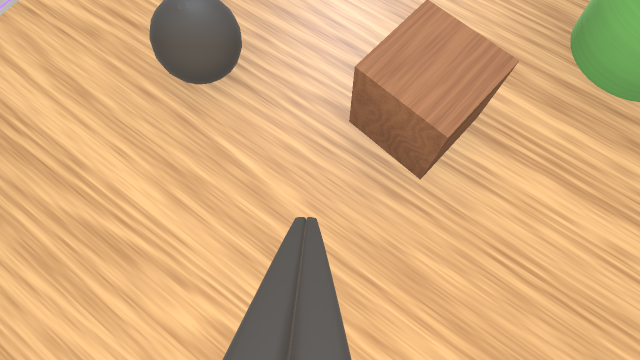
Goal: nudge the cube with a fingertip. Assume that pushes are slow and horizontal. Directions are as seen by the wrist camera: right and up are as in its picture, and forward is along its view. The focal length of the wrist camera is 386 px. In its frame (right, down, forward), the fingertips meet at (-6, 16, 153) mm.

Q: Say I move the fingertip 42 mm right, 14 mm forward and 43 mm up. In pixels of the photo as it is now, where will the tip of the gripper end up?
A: (404, 118)

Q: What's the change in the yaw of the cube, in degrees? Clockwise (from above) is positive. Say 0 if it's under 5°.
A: 0
